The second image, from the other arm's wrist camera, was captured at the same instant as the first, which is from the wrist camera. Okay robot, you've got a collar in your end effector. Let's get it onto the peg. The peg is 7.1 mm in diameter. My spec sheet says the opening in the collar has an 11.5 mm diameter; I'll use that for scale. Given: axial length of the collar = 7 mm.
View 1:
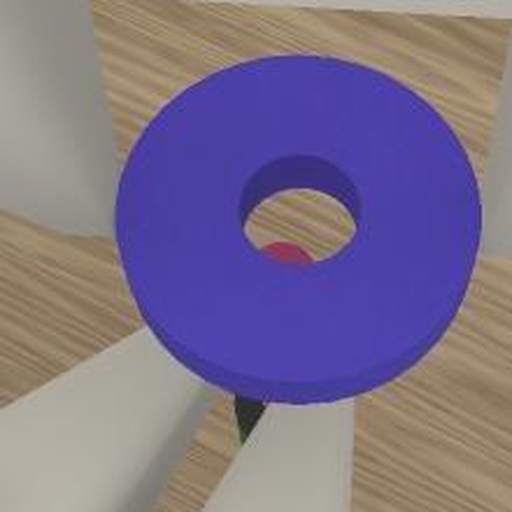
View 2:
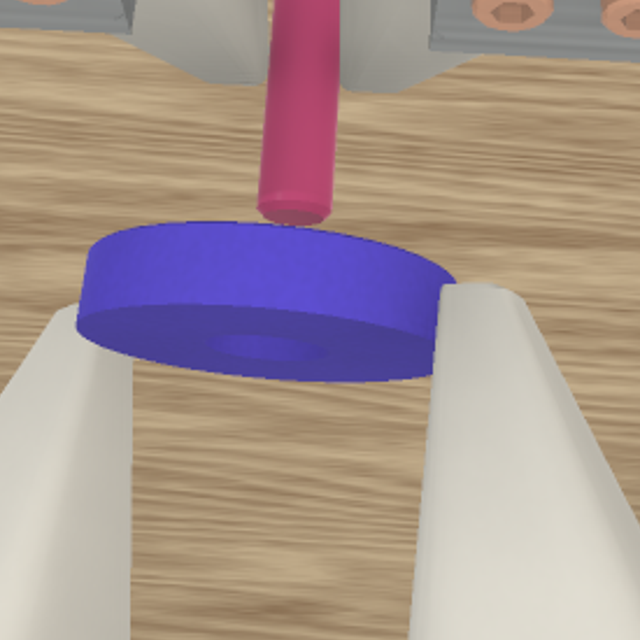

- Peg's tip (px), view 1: [280, 269]
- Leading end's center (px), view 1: [300, 239]
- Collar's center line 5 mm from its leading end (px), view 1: [300, 217]
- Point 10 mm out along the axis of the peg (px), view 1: [277, 222]
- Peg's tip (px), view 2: [293, 217]
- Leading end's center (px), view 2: [275, 274]
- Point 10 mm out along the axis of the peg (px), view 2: [286, 324]
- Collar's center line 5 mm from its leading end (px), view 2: [269, 328]
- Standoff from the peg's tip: 5.1 mm
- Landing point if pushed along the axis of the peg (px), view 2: [279, 221]
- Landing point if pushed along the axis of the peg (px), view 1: [301, 262]

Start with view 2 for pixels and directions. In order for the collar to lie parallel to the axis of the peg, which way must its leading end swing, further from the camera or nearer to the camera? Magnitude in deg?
Nearer, 1.4°

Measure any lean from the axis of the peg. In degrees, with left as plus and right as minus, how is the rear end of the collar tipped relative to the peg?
+1.8°

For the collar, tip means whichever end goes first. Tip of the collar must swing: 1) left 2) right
1

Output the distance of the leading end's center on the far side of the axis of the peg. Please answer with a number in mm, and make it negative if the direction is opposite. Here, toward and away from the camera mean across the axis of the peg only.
1.8

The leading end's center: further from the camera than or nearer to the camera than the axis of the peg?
Further

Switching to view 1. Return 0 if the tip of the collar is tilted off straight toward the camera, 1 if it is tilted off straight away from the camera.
1

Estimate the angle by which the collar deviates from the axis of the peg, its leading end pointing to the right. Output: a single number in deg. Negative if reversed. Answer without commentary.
-0.6
